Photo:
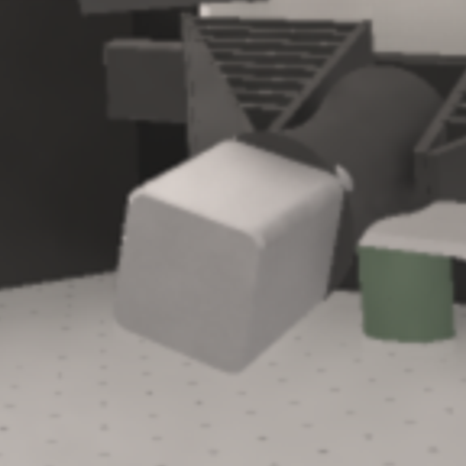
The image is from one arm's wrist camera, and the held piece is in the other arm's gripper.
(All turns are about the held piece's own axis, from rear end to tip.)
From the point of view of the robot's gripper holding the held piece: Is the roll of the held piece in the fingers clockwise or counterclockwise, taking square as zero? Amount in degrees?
counterclockwise, 14 degrees

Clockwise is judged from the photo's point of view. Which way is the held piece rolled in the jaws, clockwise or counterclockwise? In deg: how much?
clockwise, 14 degrees

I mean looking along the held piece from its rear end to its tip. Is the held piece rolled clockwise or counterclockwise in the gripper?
counterclockwise
